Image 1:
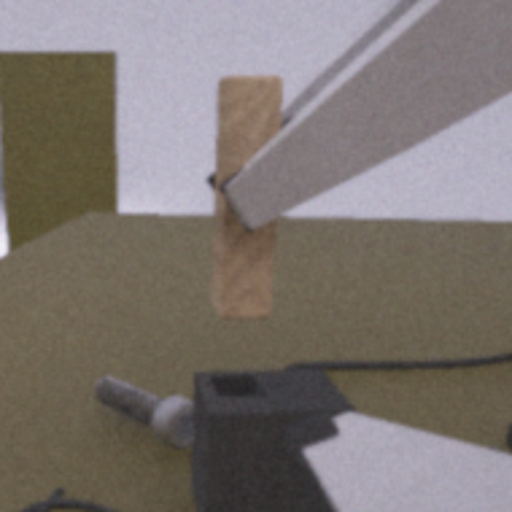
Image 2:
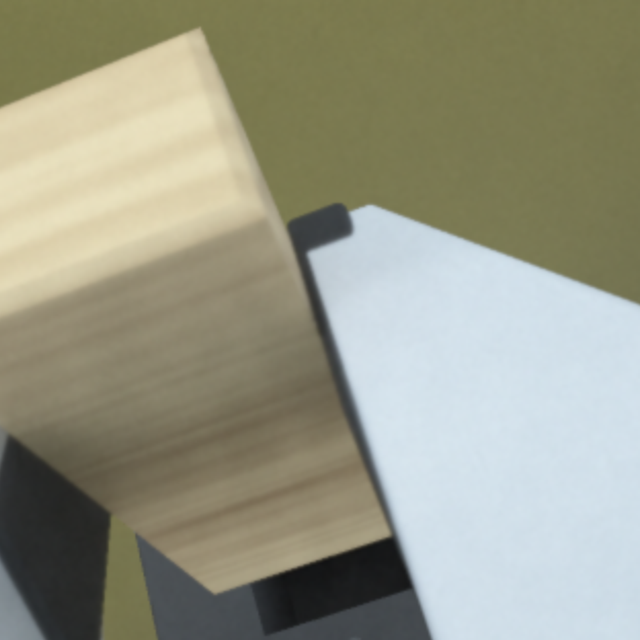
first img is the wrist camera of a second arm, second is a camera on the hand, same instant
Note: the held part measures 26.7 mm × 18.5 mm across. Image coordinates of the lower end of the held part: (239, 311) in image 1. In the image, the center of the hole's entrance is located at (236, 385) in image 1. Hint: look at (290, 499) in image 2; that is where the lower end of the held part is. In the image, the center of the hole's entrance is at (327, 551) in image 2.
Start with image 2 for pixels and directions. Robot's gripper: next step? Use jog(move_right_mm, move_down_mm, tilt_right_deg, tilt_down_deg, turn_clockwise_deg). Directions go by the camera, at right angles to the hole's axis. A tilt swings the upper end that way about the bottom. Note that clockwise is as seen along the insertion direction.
jog(-0.1, 0.0, 0, 0, 0)
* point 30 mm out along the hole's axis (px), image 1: (239, 311)
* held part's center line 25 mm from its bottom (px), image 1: (242, 245)
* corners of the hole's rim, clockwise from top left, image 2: (233, 522), (387, 470), (429, 583), (264, 636)
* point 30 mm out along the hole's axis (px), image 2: (289, 499)
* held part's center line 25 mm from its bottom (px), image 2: (247, 439)
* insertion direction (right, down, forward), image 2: [0.29, 0.49, 0.82]
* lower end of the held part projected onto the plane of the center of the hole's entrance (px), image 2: (328, 551)
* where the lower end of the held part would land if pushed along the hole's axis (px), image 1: (236, 385)
